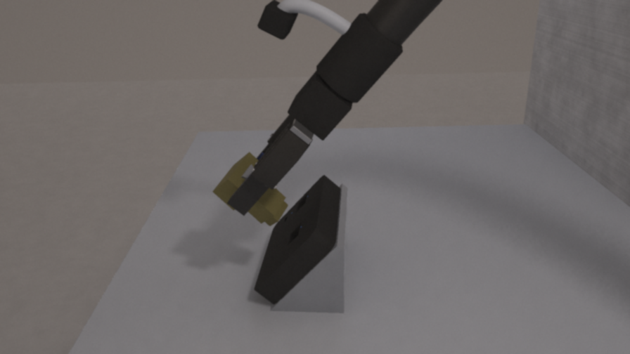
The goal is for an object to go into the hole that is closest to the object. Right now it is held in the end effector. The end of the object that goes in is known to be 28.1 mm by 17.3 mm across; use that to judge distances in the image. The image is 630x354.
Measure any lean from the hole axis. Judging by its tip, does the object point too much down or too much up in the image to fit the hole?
down
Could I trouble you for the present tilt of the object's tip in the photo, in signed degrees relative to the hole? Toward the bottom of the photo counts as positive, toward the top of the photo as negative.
+4°
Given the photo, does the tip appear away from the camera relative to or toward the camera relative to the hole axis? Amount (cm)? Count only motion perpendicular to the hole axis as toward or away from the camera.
Can't tell exactly from this view: somewhere between 2.0 cm toward and 0.2 cm away. A closer look or another angle would help.
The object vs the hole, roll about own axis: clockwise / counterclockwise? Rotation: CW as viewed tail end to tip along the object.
clockwise
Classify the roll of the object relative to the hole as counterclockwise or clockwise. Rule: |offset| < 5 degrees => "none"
clockwise
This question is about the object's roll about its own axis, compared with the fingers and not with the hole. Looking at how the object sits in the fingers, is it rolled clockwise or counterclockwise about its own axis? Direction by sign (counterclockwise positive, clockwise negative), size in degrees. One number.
-24
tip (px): (279, 215)
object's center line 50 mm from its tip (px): (247, 186)
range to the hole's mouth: 66.0 cm
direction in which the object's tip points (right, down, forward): [0.71, 0.67, 0.22]
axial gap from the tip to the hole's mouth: 3.0 cm
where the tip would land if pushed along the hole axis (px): (299, 231)
